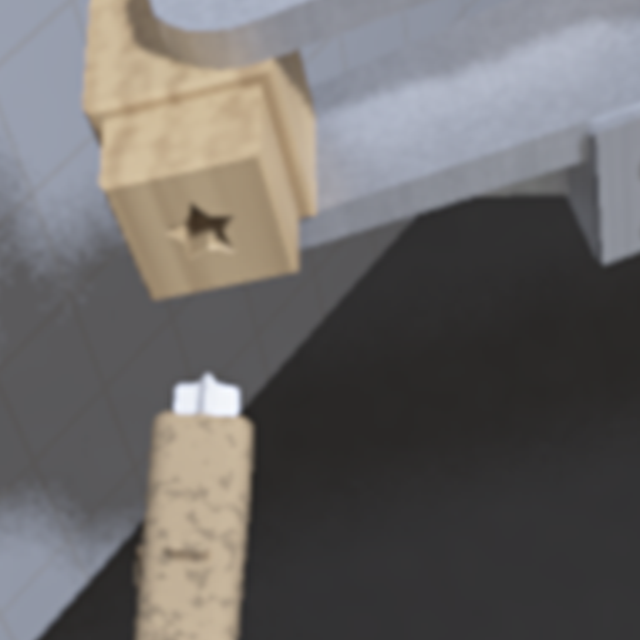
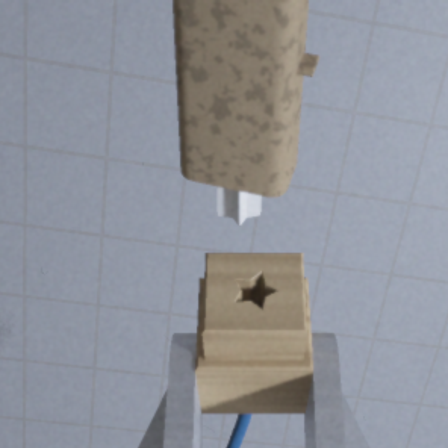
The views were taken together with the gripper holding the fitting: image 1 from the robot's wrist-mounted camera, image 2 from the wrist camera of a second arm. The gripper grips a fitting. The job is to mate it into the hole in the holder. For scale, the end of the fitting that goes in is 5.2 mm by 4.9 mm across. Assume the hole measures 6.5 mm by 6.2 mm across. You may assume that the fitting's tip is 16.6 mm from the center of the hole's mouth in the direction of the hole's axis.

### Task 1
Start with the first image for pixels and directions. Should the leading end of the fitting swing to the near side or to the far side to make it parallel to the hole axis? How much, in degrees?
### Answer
0 degrees
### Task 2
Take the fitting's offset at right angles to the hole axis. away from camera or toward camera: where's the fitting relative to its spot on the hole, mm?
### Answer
away from camera, 2.0 mm
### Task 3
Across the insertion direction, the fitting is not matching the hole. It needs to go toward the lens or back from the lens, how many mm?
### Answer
Toward the lens, 2.0 mm.
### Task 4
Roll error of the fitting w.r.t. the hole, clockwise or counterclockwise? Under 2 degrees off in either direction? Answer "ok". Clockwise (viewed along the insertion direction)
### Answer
Clockwise
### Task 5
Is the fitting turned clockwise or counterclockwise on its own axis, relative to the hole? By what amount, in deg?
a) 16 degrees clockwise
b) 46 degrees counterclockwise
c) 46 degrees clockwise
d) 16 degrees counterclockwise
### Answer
a
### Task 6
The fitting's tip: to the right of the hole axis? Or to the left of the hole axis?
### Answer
Right
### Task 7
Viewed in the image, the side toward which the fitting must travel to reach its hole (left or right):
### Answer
Left
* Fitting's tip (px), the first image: (207, 393)
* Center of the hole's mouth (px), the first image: (202, 232)
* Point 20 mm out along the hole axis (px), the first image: (198, 411)
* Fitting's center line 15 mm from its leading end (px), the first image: (195, 540)
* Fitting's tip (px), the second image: (238, 211)
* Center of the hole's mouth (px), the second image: (254, 290)
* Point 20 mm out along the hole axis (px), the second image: (256, 189)
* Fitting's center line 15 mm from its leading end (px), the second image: (240, 103)
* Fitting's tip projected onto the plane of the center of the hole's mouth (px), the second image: (240, 291)
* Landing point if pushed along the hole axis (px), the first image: (210, 248)
